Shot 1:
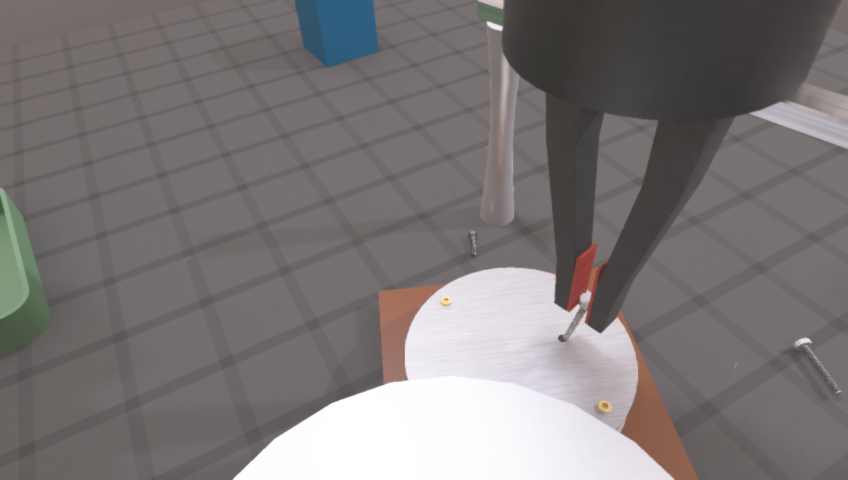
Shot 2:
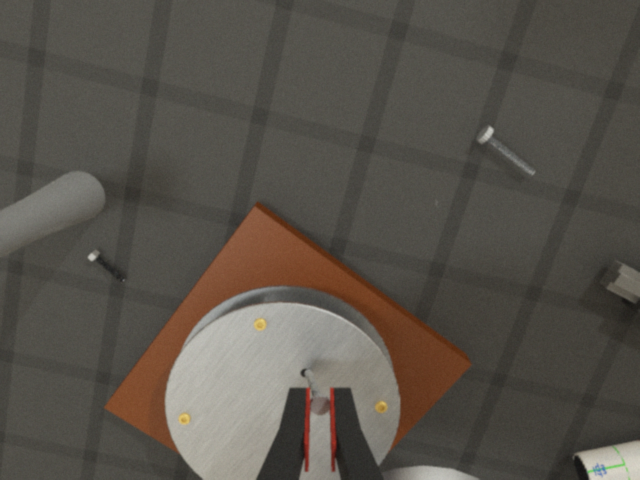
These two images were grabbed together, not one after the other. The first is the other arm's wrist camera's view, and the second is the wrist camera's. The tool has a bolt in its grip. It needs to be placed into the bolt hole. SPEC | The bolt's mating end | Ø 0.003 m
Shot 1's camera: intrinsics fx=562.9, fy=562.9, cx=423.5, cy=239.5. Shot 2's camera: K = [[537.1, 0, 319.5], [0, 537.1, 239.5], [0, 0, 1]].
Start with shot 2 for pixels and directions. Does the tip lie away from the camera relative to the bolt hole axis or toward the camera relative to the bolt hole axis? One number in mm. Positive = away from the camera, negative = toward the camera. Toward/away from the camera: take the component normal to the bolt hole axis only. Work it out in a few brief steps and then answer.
Shot 2: tip at (308, 372), bolt hole at (305, 373)
Shot 1: tip at (566, 337), bolt hole at (562, 338)
Let g be the gap along the axis, d the offset away from shot 2's camera, and s the offset to the right in shot 2
s ≈ 1.2 mm
In shot 2 it looks -0.1 mm out along the axis: 0.51 g + 0.86 d = -0.1
In shot 1 it looks 0.7 mm out along the axis: 0.61 g - 0.68 d - 0.4 s = 0.7
Solving: g = 1.1 mm, d = -0.8 mm
Answer: -0.8

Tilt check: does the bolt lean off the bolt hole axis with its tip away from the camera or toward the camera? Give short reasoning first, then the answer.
Tip at (308, 372)
20 mm back along its center line: (317, 397)
If it were straight, that would be at (307, 402)
The difference has a component of 4.8 px toward the camera
At about 2.46 px/mm, that's 4.8 / 2.46 = 2.0 mm
Its rear end leans asin(2.0 / 20) = 6° that way, so its tip points away from the camera
Answer: Away

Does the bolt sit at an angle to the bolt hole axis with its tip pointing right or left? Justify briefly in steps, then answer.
Tip at (308, 372)
20 mm back along its center line: (317, 397)
If it were straight, that would be at (307, 402)
The difference has a component of 9.9 px right
At about 2.82 px/mm, that's 9.9 / 2.82 = 3.5 mm
Its rear end leans asin(3.5 / 20) = 10° that way, so its tip points left
Answer: Left

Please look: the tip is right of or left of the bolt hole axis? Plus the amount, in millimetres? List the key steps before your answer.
Tip at (308, 372), bolt hole at (305, 373)
Gap along the axis ≈ 1.1 mm
Pushed straight in, it lands at (308, 371)
Its miss has a component of 3.2 px right
Scale that way ≈ 2.55 px/mm
Offset = 3.2 / 2.55 = 1.3 mm
Answer: Right, 1.3 mm

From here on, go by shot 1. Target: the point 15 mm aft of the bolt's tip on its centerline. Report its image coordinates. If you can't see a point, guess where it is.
(578, 317)

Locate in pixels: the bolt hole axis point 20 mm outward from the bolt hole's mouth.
(568, 307)

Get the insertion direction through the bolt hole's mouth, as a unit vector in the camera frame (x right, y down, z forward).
[0.05, 0.72, 0.69]

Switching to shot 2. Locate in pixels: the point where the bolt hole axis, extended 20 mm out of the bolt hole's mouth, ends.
(303, 402)

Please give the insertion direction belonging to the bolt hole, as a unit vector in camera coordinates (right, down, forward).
[0.00, -0.28, 0.96]

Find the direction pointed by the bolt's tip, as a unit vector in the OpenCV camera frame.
[-0.18, -0.19, 0.96]

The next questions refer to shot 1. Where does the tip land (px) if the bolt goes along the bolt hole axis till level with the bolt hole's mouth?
(566, 339)
